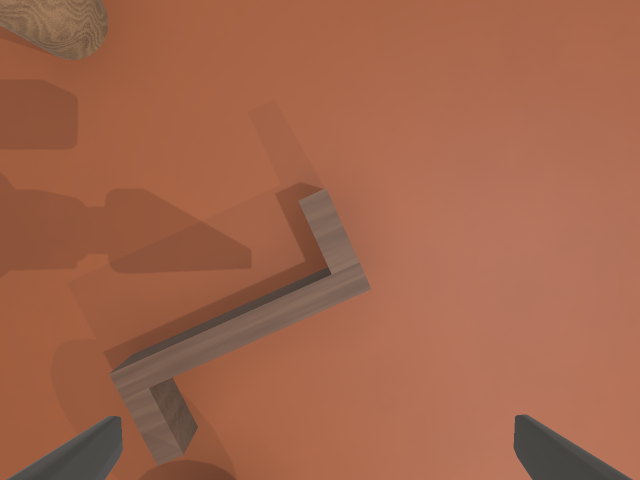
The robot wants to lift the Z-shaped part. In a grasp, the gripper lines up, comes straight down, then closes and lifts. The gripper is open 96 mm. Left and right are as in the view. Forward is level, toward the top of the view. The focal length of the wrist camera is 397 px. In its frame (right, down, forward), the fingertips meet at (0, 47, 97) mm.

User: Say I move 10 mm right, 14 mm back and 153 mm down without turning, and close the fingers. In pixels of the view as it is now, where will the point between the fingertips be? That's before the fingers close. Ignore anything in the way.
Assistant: (333, 311)

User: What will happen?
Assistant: A finger hits the Z-shaped part on the way in.

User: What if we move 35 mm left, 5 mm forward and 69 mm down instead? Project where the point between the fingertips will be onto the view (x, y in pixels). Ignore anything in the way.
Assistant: (235, 324)

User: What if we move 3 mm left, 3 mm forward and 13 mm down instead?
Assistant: (307, 393)
